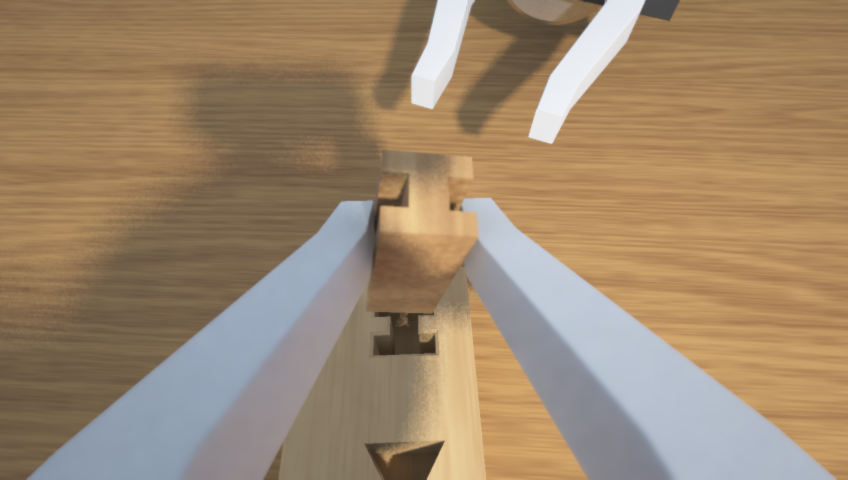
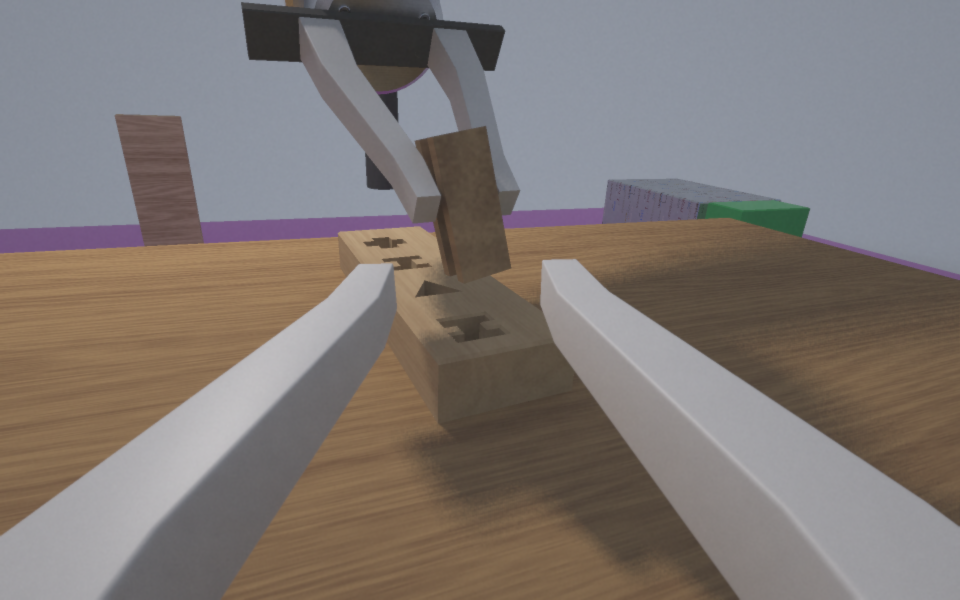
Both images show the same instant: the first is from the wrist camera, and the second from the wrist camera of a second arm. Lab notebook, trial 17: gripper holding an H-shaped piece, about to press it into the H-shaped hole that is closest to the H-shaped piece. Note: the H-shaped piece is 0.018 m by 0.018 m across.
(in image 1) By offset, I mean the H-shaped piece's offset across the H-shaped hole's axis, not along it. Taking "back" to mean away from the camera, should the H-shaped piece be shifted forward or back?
forward
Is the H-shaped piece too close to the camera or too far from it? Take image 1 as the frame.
Too far
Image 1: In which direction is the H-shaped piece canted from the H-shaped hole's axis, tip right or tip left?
Left
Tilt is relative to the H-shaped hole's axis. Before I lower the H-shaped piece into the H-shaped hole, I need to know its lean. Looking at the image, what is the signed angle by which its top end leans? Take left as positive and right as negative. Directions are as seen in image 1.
-10°
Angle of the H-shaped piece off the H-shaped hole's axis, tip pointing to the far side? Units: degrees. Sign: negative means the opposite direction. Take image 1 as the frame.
+9
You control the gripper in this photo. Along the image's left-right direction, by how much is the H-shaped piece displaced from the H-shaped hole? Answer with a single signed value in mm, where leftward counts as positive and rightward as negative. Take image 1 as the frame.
-0.6 mm
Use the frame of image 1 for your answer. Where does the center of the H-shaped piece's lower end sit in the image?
(399, 281)
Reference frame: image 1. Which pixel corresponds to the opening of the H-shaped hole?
(404, 323)
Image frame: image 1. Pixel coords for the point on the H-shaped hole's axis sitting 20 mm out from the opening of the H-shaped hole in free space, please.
(399, 294)
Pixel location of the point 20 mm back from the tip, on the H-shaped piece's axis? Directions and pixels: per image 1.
(409, 251)
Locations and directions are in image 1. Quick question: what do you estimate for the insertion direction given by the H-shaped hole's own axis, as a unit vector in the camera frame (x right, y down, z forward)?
[0.02, 0.57, 0.82]
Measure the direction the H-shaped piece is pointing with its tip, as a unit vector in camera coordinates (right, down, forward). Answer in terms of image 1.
[-0.17, 0.45, 0.87]
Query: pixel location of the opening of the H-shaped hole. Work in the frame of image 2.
(472, 326)
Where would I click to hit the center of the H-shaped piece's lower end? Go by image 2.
(477, 271)
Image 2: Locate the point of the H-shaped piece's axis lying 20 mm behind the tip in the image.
(465, 215)
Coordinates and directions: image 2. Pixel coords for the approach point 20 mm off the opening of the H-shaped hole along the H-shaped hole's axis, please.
(474, 275)
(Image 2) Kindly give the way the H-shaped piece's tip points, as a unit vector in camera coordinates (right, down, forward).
[0.19, 0.93, 0.33]
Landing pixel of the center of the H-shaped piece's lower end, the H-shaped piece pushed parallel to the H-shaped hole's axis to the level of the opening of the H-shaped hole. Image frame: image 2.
(474, 329)
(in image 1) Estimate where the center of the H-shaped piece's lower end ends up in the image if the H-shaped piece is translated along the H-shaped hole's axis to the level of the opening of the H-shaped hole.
(404, 315)
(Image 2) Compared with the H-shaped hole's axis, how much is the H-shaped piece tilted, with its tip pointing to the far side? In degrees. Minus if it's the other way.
-2
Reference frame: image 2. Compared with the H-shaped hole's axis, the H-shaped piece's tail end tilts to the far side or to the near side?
Far side
